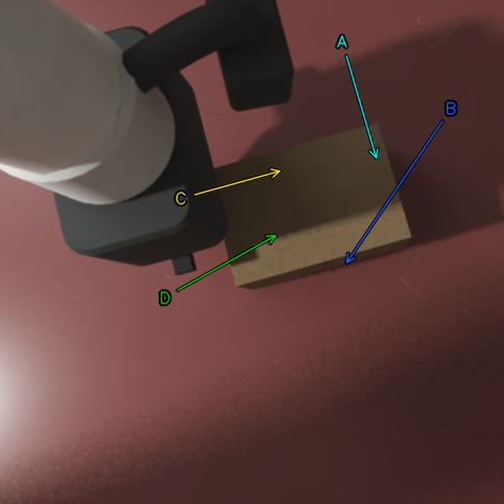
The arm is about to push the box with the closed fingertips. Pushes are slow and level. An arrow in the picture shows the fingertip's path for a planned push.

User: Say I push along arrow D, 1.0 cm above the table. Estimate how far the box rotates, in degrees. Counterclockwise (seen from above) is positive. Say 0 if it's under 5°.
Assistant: 0
